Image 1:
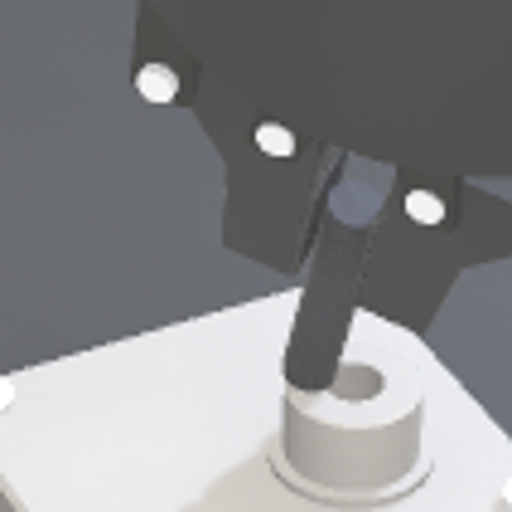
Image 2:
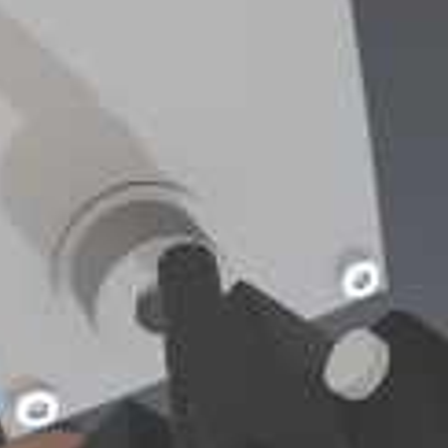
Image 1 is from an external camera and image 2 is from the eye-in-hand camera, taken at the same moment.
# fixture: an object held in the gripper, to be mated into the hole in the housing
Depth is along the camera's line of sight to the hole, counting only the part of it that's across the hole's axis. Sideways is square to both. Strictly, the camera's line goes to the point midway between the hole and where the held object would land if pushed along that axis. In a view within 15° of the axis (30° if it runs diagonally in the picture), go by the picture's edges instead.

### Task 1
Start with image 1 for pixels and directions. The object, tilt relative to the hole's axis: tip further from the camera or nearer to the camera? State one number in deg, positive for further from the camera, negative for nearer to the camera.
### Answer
14
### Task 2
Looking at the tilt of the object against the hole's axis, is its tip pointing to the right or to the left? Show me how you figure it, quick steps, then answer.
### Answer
Tip at (308, 369)
30 mm back along its center line: (352, 219)
If it were straight, that would be at (313, 174)
The difference has a component of 40.1 px to the right
At about 8.21 px/mm, that's 40.1 / 8.21 = 4.9 mm
Its rear end leans asin(4.9 / 30) = 9° that way, so its tip points to the left
Answer: Left
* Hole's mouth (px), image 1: (354, 382)
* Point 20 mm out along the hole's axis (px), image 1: (358, 255)
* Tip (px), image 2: (187, 267)
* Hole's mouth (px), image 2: (166, 305)
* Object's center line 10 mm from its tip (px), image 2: (194, 319)
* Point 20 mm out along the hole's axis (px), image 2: (230, 399)
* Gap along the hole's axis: 1.4 mm
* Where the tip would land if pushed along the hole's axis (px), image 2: (183, 262)
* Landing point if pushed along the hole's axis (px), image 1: (308, 378)
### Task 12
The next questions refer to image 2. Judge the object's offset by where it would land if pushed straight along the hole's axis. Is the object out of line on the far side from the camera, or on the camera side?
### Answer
On the camera side, 3.7 mm.
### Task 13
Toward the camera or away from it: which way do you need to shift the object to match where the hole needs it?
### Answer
Away
